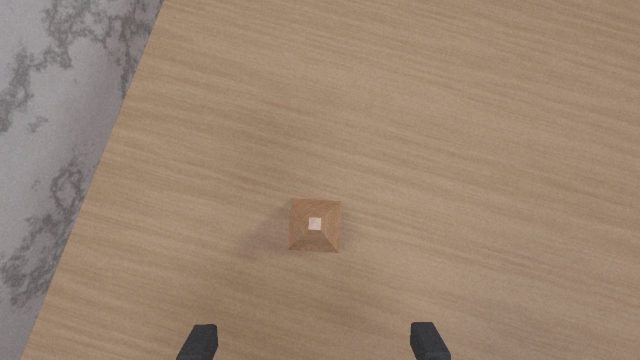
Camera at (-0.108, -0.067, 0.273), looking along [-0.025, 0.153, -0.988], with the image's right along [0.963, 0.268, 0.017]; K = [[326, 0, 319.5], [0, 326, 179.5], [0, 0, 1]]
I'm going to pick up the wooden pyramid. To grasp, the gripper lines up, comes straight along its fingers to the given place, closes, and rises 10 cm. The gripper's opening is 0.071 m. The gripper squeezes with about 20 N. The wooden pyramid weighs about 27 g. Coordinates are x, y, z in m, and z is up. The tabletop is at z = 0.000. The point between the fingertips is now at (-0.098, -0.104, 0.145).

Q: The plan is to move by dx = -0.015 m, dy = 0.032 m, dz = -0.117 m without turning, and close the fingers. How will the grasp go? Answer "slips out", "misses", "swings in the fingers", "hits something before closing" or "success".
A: success
